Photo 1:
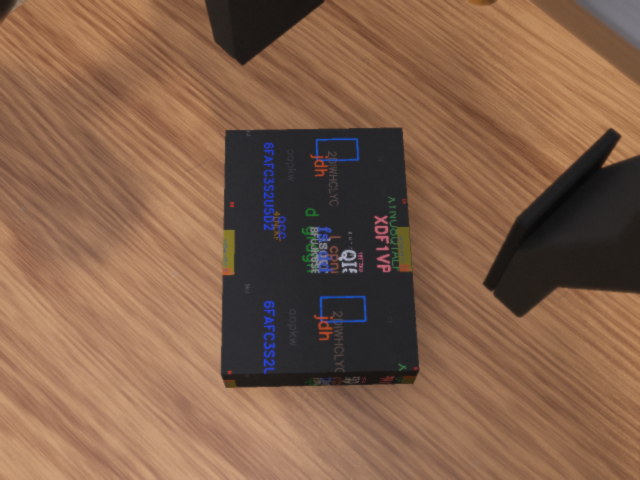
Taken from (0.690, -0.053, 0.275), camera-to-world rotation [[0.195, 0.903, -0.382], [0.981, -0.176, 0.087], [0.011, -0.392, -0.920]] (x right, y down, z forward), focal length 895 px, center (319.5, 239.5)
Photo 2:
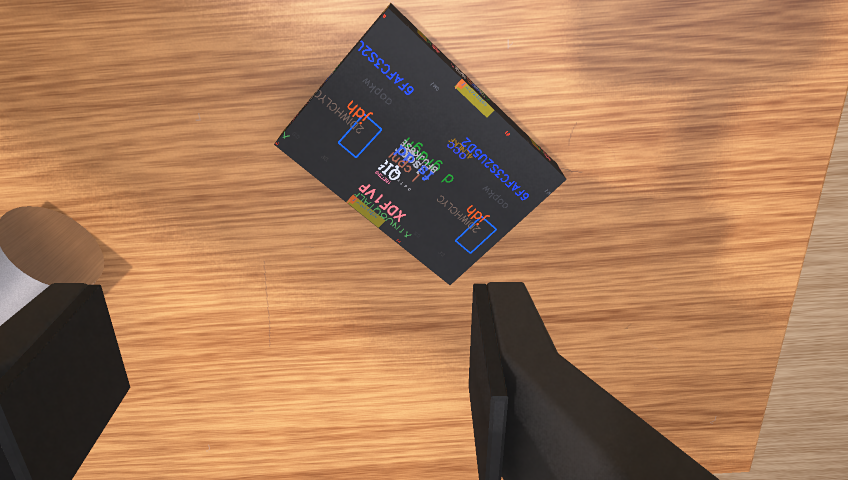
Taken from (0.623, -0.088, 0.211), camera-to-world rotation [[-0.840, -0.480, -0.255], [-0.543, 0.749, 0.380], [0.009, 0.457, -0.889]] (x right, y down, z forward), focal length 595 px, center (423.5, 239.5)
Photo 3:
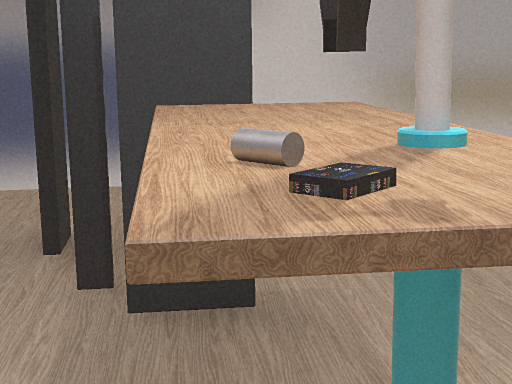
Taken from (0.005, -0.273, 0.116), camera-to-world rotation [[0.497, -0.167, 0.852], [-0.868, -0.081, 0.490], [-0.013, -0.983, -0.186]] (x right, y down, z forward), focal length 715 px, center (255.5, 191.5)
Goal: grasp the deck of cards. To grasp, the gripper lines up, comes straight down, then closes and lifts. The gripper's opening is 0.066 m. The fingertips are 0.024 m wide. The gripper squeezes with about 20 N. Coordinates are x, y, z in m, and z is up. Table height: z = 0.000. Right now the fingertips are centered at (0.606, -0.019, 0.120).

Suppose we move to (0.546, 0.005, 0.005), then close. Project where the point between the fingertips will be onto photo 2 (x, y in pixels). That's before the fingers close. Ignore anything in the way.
(454, 270)

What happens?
It slips out as the fingers close.

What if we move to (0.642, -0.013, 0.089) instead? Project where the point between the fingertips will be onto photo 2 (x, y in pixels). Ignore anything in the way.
(159, 200)

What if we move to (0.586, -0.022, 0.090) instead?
(397, 288)
